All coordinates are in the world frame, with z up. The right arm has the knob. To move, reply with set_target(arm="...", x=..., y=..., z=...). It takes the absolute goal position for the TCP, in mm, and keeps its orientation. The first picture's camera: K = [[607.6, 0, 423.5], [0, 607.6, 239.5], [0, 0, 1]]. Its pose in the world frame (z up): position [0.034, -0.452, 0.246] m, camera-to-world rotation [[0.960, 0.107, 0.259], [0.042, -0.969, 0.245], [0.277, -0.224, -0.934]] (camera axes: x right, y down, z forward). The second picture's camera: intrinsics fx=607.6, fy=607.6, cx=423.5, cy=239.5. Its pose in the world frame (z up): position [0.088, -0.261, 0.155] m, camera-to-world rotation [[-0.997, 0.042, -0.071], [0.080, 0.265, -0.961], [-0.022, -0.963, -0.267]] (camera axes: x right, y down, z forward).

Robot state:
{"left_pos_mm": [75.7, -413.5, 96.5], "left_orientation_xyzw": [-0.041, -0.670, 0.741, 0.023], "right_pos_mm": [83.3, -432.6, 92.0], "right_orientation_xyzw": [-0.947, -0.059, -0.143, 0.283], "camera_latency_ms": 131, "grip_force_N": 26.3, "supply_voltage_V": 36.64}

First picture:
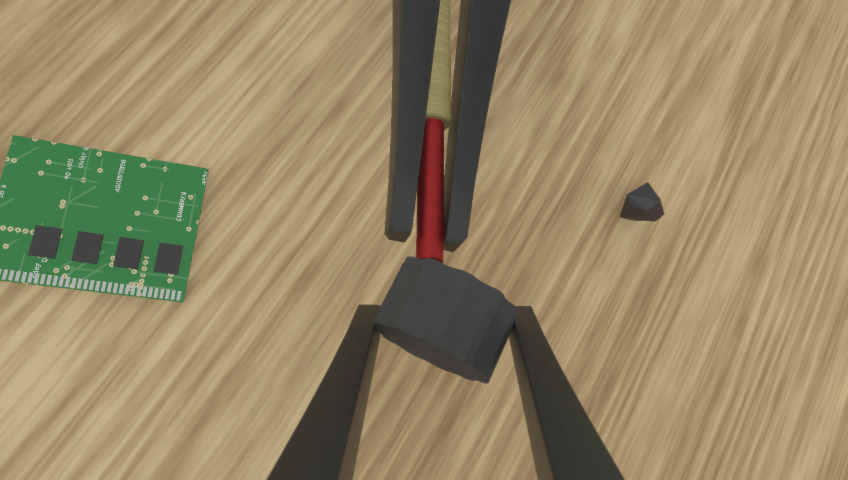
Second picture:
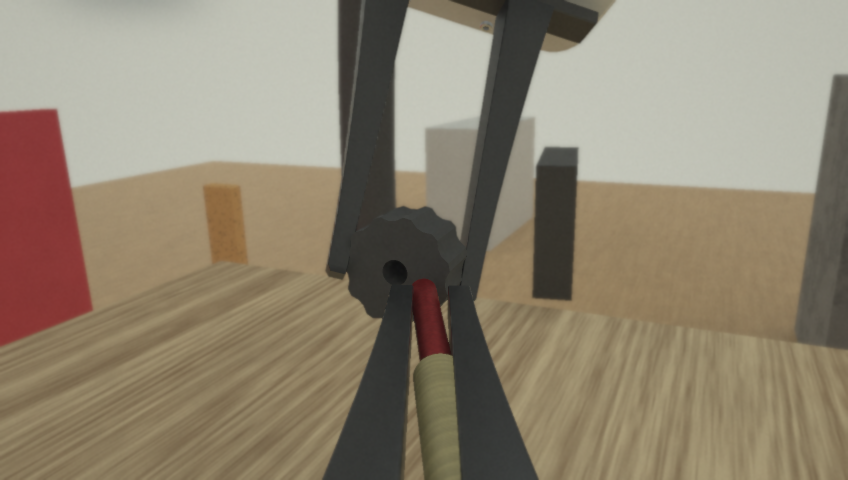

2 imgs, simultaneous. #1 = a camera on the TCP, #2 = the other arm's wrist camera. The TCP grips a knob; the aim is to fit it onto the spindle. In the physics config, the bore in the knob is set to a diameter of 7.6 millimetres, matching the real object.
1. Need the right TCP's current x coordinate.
83.3
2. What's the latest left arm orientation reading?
[-0.041, -0.670, 0.741, 0.023]
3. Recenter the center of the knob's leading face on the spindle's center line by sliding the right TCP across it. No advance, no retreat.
set_target(arm="right", x=75.8, y=-432.8, z=89.5)
